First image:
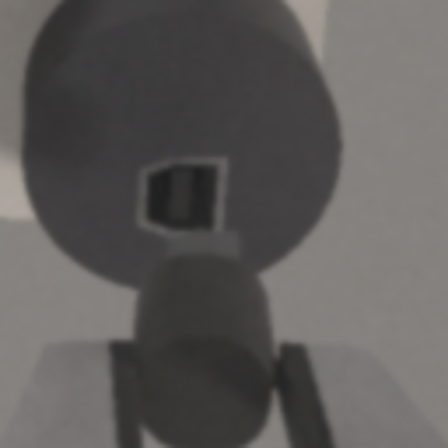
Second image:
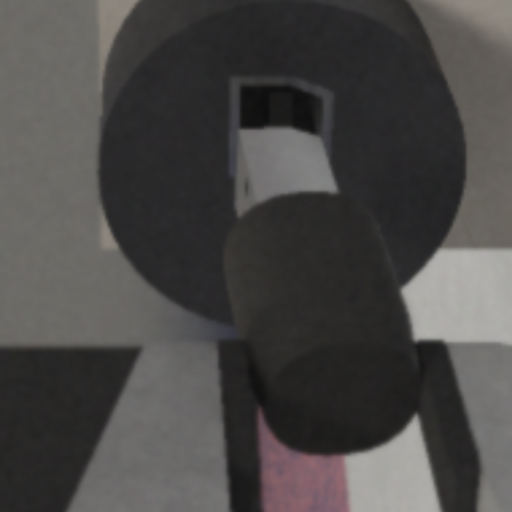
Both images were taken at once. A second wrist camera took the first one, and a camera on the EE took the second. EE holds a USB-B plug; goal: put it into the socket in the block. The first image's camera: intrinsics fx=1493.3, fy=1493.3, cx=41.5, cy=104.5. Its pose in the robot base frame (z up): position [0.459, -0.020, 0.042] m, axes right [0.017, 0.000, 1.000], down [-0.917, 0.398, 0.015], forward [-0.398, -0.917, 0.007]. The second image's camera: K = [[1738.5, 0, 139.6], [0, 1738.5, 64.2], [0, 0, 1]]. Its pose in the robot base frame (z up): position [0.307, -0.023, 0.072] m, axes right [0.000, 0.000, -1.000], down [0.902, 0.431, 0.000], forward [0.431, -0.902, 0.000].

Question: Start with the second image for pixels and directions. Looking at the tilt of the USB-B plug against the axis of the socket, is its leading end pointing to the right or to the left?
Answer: Left
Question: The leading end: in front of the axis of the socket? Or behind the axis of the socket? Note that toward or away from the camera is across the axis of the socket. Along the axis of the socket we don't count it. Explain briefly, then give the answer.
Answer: The second image: leading end at (277, 163), socket at (281, 126)
The first image: leading end at (200, 264), socket at (181, 197)
Let g be the gap along the axis, d the offset away from the second image's camera, and s the offset to the right in the second image
s ≈ -0.9 mm
In the second image it looks 3.1 mm out along the axis: 0.43 g + 0.9 d + 0.01 s = 3.1
In the first image it looks 7.3 mm out along the axis: 0.5 g - 0.87 d - 0.02 s = 7.3
Solving: g = 11.2 mm, d = -1.9 mm
Answer: In front
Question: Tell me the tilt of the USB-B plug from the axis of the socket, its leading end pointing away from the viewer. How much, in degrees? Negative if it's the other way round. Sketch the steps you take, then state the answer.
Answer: If it were straight, the USB-B plug would be seen about 27° from end-on
It's seen about 37° from end-on
Its rear end leans 37 - 27 = 10° away from the viewer, so its leading end points toward the viewer
Answer: -10
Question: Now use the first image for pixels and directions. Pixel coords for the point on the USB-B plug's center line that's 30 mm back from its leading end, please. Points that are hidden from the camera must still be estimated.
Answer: (203, 397)
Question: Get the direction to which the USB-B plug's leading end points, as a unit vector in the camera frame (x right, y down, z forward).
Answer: [0.09, -0.28, 0.96]
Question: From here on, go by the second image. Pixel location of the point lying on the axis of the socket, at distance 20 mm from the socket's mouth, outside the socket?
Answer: (298, 227)
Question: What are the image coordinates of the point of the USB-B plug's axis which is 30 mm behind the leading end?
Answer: (343, 400)
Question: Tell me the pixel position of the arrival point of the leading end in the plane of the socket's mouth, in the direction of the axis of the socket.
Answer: (268, 110)
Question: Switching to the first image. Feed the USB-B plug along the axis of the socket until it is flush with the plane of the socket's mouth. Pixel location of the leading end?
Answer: (191, 210)
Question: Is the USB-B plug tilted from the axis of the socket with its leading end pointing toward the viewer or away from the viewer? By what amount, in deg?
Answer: Away, 11°
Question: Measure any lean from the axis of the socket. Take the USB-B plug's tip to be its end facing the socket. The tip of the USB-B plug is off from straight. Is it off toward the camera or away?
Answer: away
